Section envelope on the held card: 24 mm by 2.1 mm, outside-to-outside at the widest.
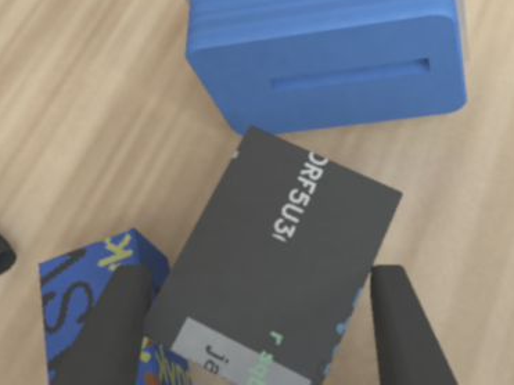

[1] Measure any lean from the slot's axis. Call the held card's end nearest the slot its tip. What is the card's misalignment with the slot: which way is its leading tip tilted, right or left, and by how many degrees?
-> Right, 26 degrees
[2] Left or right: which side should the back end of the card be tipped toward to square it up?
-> Right
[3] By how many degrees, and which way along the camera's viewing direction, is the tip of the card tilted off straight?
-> 4° toward the camera
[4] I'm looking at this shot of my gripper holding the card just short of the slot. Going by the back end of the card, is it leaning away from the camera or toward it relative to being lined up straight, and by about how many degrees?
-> Away from the camera, 4°
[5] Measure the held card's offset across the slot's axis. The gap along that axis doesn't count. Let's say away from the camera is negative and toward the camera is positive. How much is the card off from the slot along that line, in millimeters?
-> +5.2 mm
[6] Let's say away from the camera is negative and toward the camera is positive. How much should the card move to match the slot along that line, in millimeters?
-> -5.2 mm
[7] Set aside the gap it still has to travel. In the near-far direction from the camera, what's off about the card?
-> It's too near the camera.
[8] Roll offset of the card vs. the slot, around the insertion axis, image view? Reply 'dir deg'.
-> cw 14
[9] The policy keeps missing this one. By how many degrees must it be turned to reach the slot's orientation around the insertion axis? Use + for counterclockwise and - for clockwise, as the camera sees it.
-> 14°
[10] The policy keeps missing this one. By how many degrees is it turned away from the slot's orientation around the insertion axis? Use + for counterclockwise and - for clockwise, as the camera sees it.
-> -14°
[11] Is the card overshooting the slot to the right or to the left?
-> left
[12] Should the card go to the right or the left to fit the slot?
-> It should go to the right.
